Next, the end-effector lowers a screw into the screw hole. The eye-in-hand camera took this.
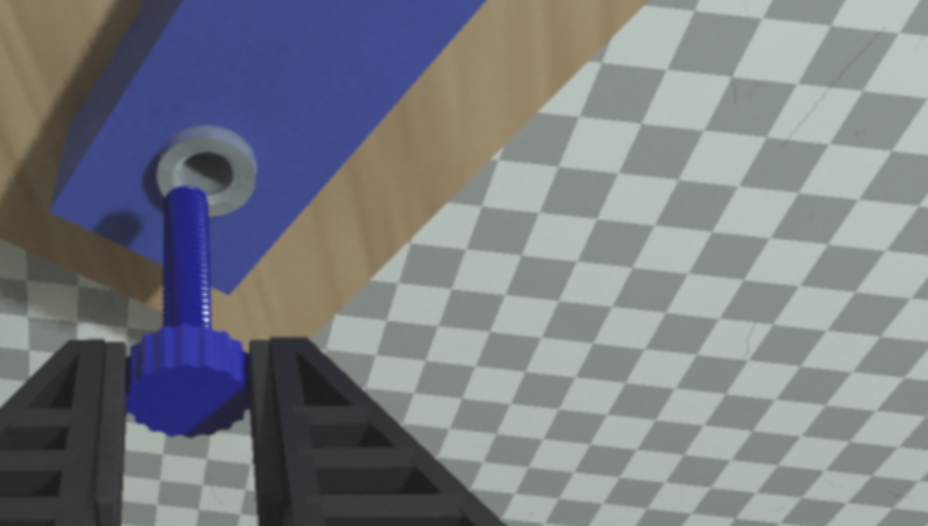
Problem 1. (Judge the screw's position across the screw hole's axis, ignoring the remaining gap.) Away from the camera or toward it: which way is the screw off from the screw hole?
toward

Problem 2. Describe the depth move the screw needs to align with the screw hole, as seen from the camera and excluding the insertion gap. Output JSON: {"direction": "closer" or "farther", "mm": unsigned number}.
{"direction": "farther", "mm": 2.9}

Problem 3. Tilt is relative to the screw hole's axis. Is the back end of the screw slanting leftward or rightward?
It slants rightward.

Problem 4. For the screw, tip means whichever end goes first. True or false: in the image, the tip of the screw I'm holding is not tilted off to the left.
False

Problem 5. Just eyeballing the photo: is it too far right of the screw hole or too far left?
It's too far left.

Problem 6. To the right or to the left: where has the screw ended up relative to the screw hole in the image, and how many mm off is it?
To the left, 2.4 mm

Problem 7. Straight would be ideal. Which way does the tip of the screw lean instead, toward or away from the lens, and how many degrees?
Toward the lens, 4°
